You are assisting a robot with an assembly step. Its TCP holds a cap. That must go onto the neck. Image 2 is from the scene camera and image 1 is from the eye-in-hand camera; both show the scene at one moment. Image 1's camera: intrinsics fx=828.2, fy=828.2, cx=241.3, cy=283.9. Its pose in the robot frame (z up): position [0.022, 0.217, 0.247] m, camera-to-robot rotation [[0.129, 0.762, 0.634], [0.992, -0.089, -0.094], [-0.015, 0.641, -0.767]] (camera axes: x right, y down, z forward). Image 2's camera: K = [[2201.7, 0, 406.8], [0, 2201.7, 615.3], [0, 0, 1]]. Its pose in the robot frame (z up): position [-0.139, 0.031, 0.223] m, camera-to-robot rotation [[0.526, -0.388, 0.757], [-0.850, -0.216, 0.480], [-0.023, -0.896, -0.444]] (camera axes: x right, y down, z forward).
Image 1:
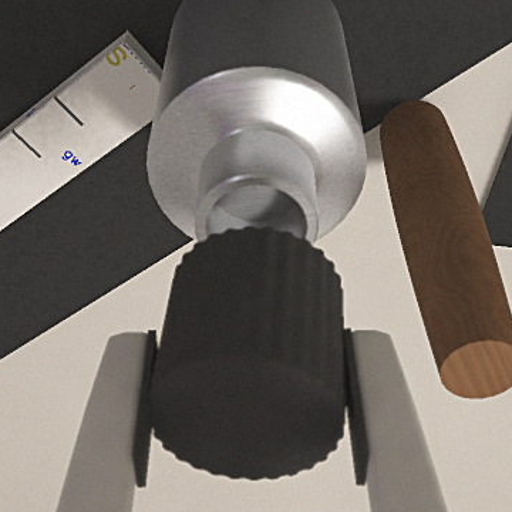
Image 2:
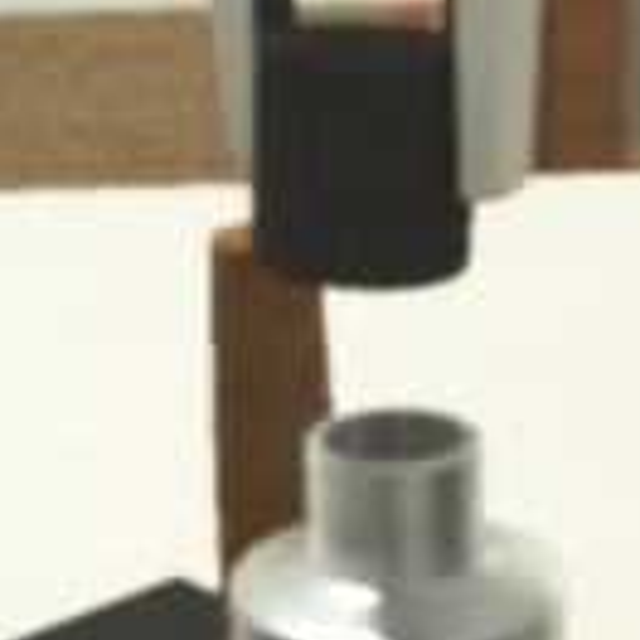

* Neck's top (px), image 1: (256, 228)
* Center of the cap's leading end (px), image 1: (257, 293)
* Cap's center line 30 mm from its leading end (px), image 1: (245, 416)
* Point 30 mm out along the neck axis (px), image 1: (256, 317)
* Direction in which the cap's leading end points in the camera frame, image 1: [0.08, -0.67, 0.74]
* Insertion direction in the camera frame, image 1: [0.01, -0.64, 0.77]
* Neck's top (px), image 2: (395, 435)
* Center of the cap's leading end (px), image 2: (360, 257)
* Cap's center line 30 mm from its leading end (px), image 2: (369, 54)
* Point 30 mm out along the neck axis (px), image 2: (390, 250)
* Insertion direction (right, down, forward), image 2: [0.02, 0.90, 0.44]
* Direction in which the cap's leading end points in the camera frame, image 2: [-0.05, 0.89, 0.45]
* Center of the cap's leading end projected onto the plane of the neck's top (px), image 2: (366, 448)
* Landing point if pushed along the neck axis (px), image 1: (257, 203)
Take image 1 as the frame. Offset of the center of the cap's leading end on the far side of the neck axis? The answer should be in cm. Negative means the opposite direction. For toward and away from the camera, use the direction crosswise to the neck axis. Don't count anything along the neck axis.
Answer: -0.7
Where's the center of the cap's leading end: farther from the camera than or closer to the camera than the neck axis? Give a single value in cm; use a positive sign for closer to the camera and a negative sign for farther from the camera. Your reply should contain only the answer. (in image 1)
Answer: 0.7
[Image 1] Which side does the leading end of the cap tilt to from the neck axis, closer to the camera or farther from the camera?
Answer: Closer
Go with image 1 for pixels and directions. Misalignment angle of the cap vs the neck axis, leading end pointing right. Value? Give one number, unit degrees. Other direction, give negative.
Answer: 4
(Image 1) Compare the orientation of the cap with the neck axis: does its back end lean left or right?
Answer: Left
